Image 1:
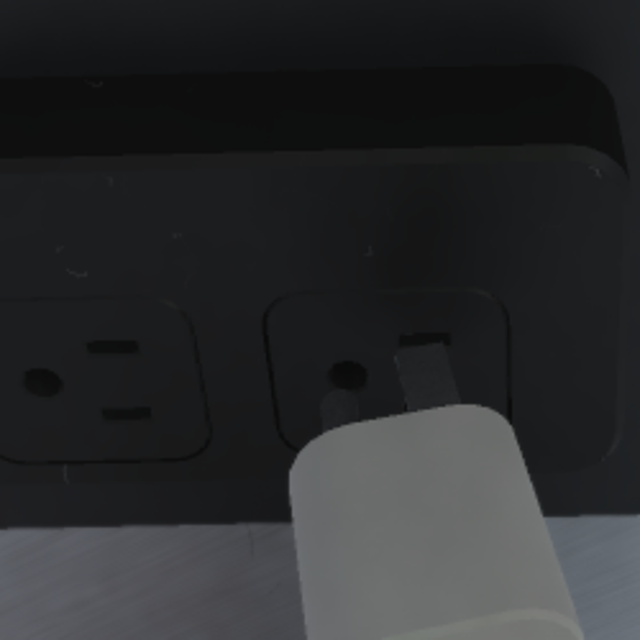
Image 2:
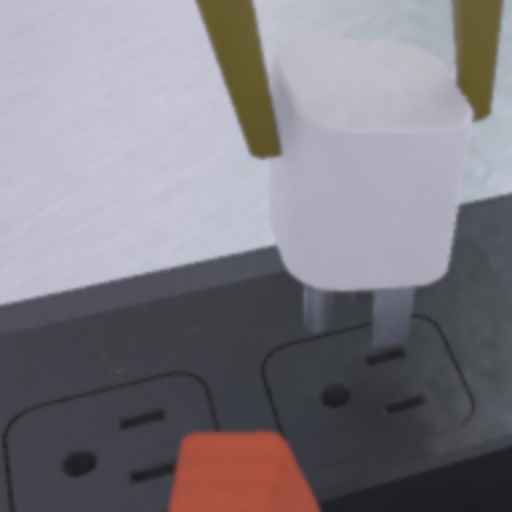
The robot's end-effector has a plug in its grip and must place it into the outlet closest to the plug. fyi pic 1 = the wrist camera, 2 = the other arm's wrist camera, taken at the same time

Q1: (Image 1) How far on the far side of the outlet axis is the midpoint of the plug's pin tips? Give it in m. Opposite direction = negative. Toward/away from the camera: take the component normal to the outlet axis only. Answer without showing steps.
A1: -0.007

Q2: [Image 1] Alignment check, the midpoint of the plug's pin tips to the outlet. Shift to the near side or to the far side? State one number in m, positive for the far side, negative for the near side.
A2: 0.007

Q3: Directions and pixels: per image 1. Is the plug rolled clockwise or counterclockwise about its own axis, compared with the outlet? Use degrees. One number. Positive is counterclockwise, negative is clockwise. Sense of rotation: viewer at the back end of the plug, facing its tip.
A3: 0.0

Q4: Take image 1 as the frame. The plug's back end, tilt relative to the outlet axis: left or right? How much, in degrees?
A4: 12.2° right

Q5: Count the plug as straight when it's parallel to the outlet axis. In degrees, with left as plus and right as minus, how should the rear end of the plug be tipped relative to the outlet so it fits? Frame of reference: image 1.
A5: +12.2°

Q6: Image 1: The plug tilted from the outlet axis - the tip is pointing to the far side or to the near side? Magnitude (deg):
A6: 3.0° to the far side

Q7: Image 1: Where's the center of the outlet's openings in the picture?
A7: (390, 376)

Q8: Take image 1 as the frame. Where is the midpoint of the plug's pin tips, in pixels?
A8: (382, 392)

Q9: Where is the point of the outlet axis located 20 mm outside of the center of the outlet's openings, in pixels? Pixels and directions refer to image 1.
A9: (381, 490)

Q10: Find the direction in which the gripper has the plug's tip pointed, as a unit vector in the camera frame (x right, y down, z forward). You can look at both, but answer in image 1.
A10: [-0.22, -0.44, 0.87]

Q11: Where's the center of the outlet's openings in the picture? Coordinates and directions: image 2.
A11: (367, 386)

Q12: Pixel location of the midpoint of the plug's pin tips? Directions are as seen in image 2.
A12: (350, 323)

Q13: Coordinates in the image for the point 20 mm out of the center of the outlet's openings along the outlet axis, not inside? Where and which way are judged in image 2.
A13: (352, 305)

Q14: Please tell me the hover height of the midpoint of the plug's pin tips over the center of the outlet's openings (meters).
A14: 0.010

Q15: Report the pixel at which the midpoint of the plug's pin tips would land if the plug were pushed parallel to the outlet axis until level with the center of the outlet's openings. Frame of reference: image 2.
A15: (357, 361)

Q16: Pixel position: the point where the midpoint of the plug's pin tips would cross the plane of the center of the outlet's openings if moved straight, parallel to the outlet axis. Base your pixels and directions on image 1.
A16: (386, 340)

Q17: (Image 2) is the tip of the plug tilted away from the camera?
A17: no

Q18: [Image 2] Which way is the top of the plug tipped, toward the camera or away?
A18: away
